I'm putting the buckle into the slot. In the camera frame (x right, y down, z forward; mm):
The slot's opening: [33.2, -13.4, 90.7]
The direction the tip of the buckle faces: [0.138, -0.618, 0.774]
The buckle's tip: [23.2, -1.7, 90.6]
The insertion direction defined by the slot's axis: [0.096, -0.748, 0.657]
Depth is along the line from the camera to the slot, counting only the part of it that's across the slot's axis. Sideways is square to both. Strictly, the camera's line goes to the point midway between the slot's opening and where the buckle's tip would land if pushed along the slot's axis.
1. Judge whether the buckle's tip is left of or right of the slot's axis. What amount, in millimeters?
left, 11.1 mm
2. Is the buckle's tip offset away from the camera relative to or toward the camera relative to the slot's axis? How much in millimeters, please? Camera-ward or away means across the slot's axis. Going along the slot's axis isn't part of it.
away, 4.3 mm
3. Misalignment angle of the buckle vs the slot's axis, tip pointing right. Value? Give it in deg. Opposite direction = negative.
-1
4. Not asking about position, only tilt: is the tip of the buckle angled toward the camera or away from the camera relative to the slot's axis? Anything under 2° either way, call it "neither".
away
